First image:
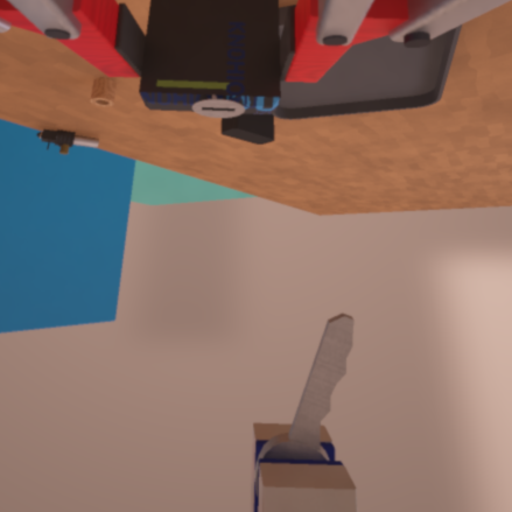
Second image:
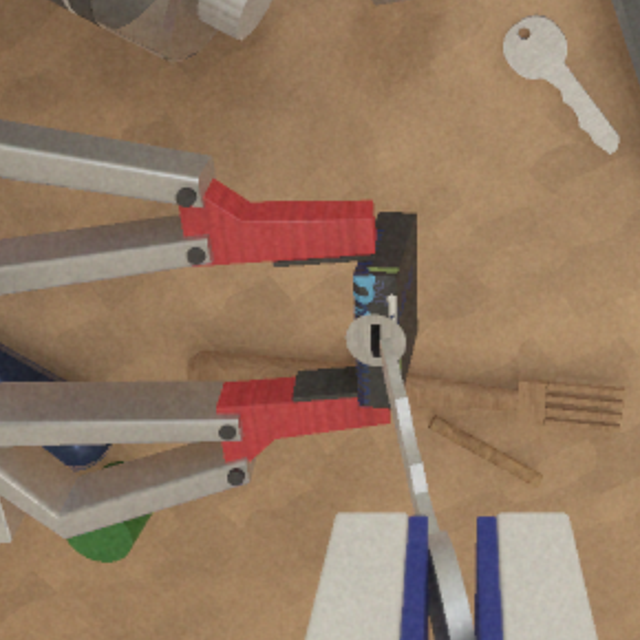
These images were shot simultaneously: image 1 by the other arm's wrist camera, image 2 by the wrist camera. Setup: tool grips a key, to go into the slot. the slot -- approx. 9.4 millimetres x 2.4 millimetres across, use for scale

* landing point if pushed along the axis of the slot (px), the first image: (334, 127)
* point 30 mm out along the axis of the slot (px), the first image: (213, 220)
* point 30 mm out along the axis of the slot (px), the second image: (348, 425)
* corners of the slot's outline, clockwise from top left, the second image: (370, 323), (380, 324), (381, 357), (371, 356)
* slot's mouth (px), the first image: (218, 109)
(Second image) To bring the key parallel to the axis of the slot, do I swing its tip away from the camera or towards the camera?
away
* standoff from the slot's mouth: 51.9 mm
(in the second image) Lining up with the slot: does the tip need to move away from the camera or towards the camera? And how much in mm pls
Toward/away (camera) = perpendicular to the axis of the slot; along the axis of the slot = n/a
38.2 mm away
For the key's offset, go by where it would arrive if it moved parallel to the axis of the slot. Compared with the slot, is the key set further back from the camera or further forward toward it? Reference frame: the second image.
Further forward
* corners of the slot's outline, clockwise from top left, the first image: (201, 106), (235, 108), (234, 111), (201, 109)
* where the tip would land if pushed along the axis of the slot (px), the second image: (426, 207)
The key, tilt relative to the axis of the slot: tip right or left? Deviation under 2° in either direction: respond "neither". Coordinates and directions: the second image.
left
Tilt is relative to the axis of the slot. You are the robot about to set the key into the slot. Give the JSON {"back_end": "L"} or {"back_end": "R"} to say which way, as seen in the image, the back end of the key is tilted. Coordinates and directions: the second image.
{"back_end": "R"}
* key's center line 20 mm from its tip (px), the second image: (410, 452)
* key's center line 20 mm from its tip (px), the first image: (323, 390)
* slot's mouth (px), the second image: (375, 340)
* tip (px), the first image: (348, 316)
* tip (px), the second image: (385, 343)
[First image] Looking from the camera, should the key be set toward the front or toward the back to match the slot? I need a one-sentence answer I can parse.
It should be set toward the front.
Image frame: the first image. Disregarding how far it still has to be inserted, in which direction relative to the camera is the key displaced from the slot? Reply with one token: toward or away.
away
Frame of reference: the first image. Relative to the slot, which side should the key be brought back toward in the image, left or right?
Left
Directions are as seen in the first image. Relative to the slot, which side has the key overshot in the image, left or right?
Right
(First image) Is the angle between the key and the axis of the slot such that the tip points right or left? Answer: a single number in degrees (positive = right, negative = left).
21
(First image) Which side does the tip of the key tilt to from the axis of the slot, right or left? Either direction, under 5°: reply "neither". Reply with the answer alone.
right
